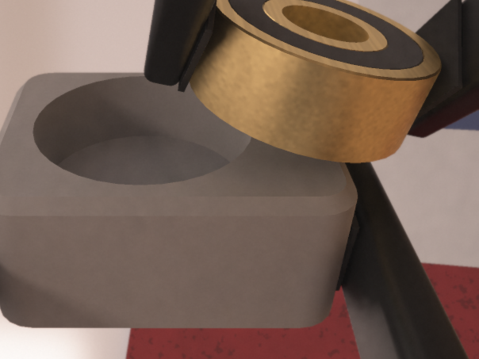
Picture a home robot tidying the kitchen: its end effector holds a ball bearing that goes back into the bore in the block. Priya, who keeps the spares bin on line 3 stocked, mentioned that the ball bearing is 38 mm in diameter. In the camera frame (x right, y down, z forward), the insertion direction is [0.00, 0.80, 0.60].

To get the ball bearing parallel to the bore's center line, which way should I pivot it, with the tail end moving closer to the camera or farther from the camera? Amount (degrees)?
closer, 2 degrees
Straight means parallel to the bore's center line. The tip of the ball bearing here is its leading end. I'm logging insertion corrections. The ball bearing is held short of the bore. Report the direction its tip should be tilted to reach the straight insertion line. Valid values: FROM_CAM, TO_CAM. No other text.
FROM_CAM
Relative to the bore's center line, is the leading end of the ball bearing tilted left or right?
left
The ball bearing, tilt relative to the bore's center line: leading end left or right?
left
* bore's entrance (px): (143, 122)
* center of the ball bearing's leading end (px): (295, 100)
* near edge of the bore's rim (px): (127, 184)
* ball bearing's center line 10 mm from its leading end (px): (316, 46)
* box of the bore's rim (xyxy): [33, 76, 252, 184]
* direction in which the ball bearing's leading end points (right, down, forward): [-0.22, 0.79, 0.58]
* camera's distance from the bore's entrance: 10.9 cm
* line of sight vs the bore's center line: 61 degrees
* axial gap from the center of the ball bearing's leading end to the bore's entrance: 4.5 mm
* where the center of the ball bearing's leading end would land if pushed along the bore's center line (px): (291, 123)
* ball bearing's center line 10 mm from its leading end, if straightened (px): (303, 45)
